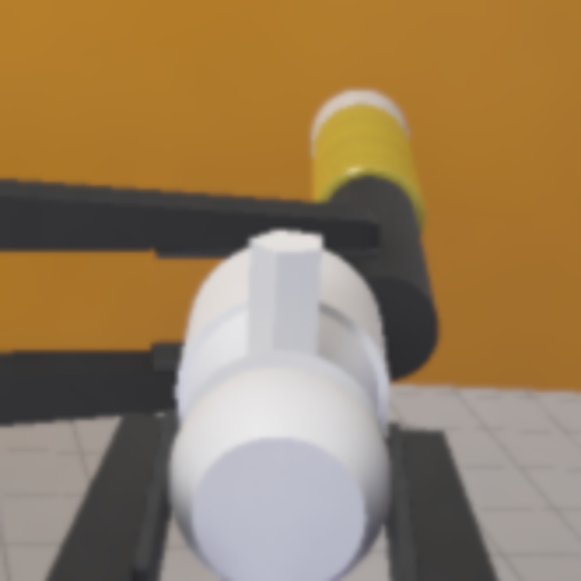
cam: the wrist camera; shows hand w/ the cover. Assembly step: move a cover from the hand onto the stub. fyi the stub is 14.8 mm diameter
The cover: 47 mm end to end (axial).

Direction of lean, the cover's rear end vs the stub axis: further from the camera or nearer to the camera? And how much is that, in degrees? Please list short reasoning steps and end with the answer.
Leading end at [284, 332]
30 mm back along its center line: [280, 438]
If it were straight, that would be at [279, 445]
The difference has a component of 6.4 px nearer to the camera
At about 9.59 px/mm, that's 6.4 / 9.59 = 0.7 mm
Its rear end leans asin(0.7 / 30) = 1° that way, so its leading end points further from the camera
Answer: 1° nearer
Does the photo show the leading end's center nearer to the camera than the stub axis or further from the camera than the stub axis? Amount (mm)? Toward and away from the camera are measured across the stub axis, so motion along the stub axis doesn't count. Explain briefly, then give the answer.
Leading end at [284, 332], stub at [382, 330]
Gap along the axis ≈ 26.2 mm
Pushed straight on, it lands at [288, 259]
Its miss has a component of 73.8 px nearer to the camera
Scale that way ≈ 7.29 px/mm
Offset = 73.8 / 7.29 = 10.1 mm
Answer: 10.1 mm nearer
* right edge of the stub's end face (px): [439, 328]
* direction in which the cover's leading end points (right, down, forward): [0.10, -0.27, 0.96]
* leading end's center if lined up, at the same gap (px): [391, 412]
